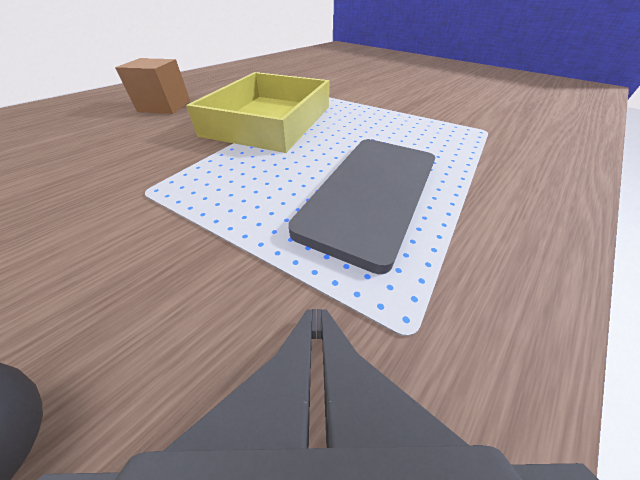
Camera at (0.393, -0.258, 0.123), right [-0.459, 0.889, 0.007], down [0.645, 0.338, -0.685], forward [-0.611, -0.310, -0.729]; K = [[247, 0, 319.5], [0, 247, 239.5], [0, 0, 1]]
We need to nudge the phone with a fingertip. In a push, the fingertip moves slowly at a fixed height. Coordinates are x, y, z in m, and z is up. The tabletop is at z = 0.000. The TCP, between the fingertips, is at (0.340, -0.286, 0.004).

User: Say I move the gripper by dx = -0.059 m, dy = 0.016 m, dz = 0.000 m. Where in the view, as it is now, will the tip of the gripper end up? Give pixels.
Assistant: (381, 247)

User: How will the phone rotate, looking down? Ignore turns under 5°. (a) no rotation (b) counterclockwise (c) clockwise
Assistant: b
